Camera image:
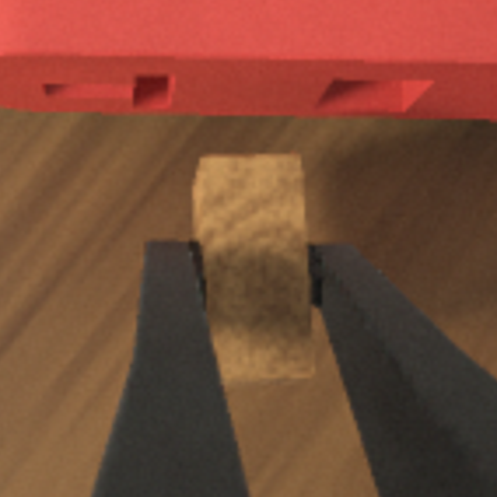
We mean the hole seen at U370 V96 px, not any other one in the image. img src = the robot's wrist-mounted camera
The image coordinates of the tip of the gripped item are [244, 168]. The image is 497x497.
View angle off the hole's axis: 76°
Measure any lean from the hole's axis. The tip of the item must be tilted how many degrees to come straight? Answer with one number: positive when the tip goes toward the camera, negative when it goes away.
+3°
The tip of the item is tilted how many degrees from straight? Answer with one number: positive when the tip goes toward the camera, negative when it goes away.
-3°
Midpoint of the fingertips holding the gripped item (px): [247, 254]
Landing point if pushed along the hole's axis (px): [243, 88]
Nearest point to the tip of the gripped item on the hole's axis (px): [372, 174]
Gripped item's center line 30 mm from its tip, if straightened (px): [245, 360]
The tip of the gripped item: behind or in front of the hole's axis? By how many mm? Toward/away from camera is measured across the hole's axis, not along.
Can't tell exactly from this view: probably between 11.0 mm in front and 0.0 mm. A closer look or another angle would help.
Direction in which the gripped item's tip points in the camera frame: [-0.02, -0.96, 0.28]
